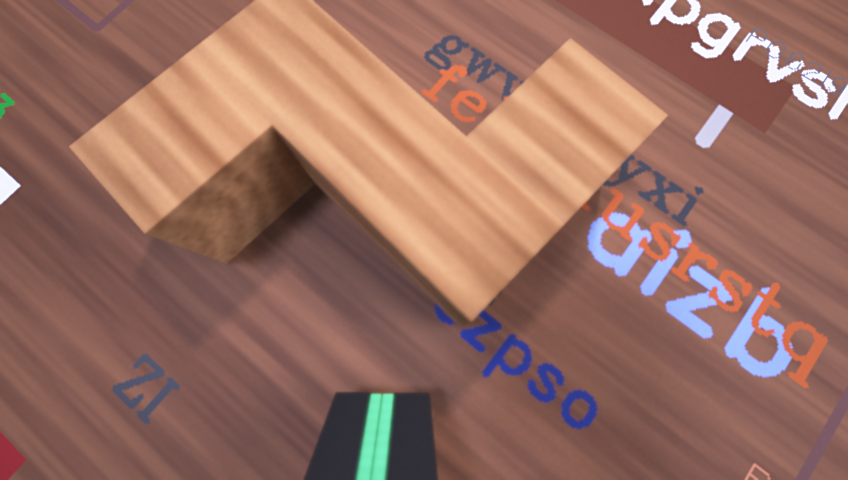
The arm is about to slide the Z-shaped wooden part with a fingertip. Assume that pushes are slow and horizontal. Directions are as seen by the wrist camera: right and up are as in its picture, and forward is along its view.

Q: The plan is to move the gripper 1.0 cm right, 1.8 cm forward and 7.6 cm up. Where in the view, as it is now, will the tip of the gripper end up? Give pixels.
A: (427, 104)

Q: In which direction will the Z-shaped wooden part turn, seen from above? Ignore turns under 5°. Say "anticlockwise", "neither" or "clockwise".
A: anticlockwise
